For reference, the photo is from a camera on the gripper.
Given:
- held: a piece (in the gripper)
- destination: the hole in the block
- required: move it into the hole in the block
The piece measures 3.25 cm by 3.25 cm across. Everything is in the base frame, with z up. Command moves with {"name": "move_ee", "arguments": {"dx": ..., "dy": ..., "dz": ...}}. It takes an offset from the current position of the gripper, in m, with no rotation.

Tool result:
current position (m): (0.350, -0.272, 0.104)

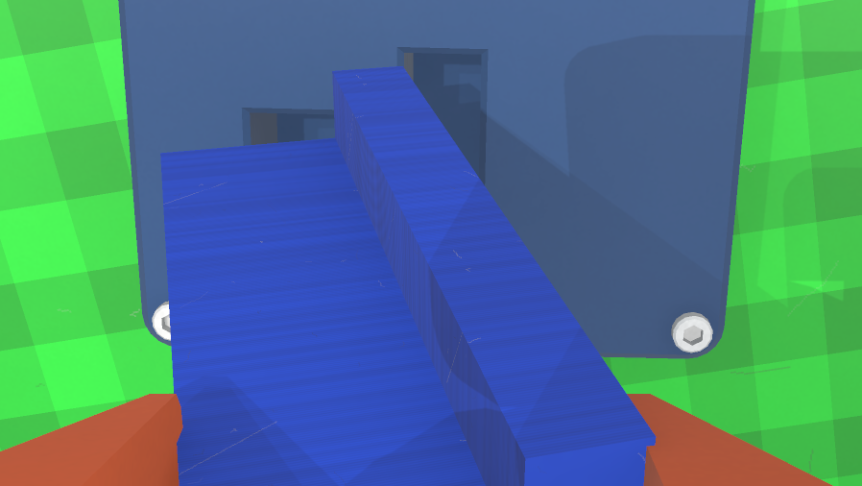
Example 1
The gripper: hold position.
{"name": "move_ee", "arguments": {"dx": 0.000, "dy": 0.000, "dz": 0.000}}
